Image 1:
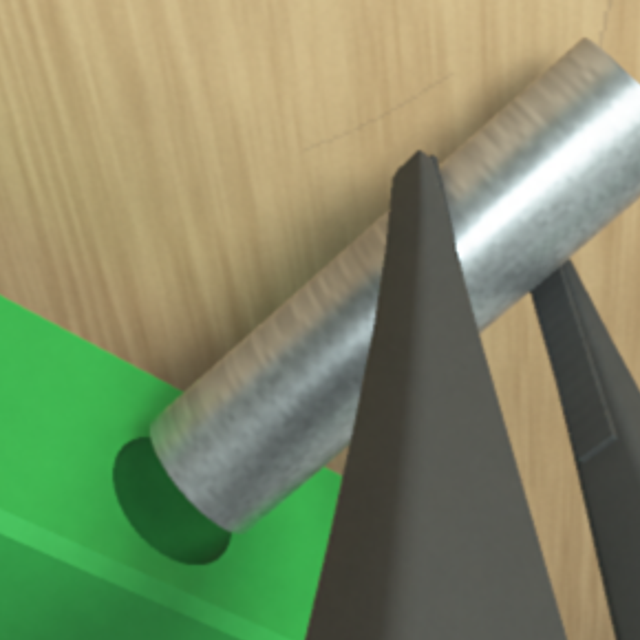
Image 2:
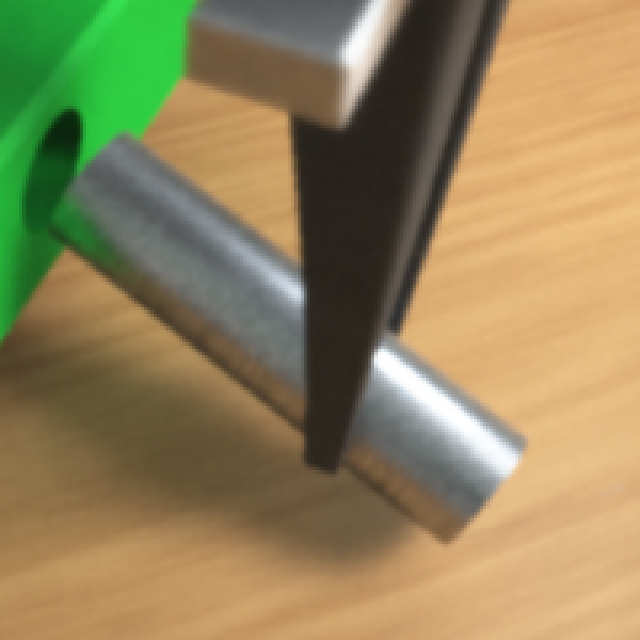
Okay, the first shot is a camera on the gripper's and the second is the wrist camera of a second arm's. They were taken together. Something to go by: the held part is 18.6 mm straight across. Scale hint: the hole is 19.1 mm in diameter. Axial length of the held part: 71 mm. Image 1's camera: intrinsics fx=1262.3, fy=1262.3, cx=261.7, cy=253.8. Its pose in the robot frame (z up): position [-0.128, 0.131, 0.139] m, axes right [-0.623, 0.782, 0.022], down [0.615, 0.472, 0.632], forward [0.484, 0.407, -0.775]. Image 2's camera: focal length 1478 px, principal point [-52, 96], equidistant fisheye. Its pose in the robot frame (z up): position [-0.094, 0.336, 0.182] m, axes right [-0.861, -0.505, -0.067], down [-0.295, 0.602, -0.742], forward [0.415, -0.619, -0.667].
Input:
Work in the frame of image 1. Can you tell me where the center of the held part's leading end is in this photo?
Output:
[201, 474]
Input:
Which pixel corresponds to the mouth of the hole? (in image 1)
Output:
[173, 499]
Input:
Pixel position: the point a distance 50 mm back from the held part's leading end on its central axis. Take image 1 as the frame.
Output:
[500, 214]
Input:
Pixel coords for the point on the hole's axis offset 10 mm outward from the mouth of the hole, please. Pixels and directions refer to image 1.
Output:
[220, 457]
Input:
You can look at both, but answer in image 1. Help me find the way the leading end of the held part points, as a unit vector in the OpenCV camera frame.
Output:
[-0.73, 0.66, 0.19]
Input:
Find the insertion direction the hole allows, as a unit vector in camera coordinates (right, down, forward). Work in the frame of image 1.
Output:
[-0.62, 0.61, 0.48]
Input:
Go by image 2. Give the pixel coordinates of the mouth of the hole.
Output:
[53, 170]
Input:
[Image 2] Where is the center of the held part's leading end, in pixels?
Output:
[90, 183]
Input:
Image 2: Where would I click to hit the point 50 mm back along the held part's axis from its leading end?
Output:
[368, 400]
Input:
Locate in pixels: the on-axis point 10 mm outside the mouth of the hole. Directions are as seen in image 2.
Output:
[115, 192]
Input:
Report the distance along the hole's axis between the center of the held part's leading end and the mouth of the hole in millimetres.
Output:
6.0 mm
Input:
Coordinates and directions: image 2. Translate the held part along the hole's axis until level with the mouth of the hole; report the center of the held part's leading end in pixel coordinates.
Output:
[53, 170]
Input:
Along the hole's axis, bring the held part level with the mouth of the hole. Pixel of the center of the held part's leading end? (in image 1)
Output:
[173, 498]
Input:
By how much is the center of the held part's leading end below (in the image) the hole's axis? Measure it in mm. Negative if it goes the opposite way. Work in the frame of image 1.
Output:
0.0
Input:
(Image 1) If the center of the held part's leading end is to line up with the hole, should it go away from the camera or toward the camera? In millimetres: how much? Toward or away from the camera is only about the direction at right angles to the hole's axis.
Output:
0.0 mm
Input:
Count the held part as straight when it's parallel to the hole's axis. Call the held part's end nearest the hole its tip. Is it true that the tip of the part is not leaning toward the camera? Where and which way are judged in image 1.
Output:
No
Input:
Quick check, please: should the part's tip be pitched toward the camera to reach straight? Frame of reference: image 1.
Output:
No
